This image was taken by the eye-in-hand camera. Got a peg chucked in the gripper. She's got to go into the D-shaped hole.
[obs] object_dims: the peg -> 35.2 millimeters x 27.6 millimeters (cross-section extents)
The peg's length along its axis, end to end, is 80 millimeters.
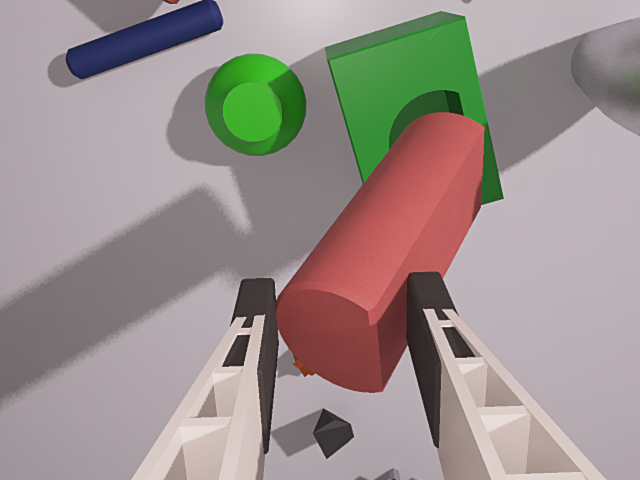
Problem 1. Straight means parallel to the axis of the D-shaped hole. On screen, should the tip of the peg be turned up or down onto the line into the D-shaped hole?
down

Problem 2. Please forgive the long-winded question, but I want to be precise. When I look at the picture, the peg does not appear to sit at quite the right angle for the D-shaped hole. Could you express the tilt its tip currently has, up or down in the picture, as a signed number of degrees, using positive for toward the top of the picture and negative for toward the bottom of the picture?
+19.4°

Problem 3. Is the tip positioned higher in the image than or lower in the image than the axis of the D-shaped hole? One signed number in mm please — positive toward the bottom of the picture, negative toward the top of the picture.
-0.5

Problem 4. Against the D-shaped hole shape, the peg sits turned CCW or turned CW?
CW

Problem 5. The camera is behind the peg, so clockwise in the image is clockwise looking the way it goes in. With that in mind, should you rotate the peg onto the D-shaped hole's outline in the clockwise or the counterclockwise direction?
Rotate it in the counterclockwise direction.

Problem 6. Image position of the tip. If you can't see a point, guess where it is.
[451, 161]

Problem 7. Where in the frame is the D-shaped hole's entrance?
[439, 141]

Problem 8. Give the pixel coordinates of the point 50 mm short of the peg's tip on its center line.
[387, 263]

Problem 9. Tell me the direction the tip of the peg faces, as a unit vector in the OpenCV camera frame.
[0.46, -0.60, 0.65]

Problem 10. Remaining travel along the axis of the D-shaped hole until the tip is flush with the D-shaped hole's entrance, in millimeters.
30.6 mm

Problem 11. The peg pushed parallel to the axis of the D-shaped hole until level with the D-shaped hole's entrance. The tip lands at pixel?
[435, 140]

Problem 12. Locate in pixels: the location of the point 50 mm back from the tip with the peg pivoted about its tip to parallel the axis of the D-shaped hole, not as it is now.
[491, 213]
